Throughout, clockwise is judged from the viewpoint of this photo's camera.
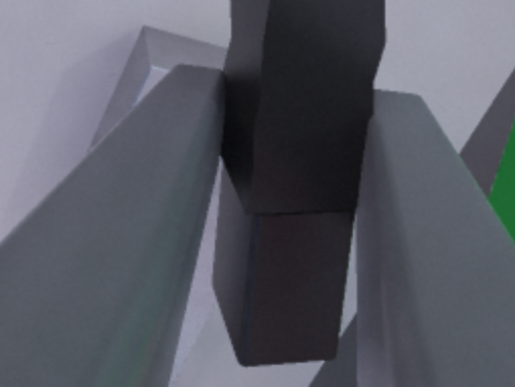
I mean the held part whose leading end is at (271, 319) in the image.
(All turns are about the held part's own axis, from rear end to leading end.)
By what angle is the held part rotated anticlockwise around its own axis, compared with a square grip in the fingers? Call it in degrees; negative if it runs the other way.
19.7

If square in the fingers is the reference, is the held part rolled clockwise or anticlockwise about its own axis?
Anticlockwise

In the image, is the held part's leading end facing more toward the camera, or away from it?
Away
